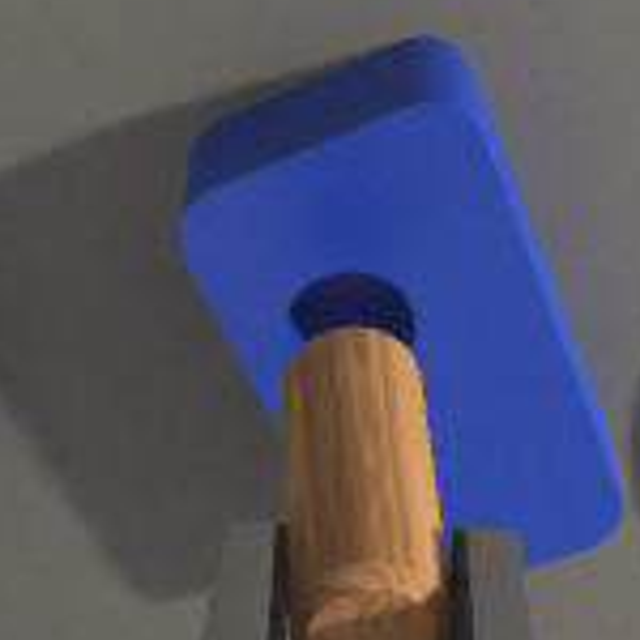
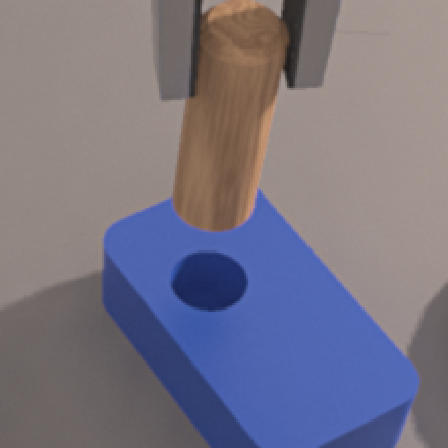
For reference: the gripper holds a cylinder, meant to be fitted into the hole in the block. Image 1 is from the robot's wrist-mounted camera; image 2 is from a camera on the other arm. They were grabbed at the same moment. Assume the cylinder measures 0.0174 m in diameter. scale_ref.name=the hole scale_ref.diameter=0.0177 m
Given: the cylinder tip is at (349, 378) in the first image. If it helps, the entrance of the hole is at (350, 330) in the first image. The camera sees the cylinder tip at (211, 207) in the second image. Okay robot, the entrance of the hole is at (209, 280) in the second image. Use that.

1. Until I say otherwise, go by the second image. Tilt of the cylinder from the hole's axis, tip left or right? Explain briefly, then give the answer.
Tip at (211, 207)
30 mm back along its center line: (231, 97)
If it were straight, that would be at (225, 96)
The difference has a component of 6.1 px right
At about 5.13 px/mm, that's 6.1 / 5.13 = 1.2 mm
Its rear end leans asin(1.2 / 30) = 2° that way, so its tip points left
So: left

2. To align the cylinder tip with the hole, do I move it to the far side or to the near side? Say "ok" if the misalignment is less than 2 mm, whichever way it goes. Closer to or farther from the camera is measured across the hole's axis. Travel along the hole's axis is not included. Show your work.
The second image: tip at (211, 207), hole at (209, 280)
The first image: tip at (349, 378), hole at (350, 330)
Let g be the gap along the axis, d the offset away from the second image's camera, and s the offset to the right in the second image
s ≈ -1.4 mm
In the second image it looks 15.2 mm out along the axis: 0.67 g + 0.75 d = 15.2
In the first image it looks 5.8 mm out along the axis: 0.53 g - 0.81 d + 0.25 s = 5.8
Solving: g = 18.0 mm, d = 4.2 mm
So: near side
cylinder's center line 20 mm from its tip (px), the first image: (358, 477)
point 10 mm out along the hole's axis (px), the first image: (350, 371)
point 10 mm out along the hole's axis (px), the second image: (213, 249)
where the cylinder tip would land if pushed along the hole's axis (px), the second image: (204, 266)
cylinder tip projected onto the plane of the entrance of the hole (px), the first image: (347, 301)

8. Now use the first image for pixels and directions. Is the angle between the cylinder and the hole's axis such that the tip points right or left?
left

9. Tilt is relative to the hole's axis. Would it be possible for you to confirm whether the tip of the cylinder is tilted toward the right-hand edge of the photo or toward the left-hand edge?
It is tilted toward the left-hand edge.
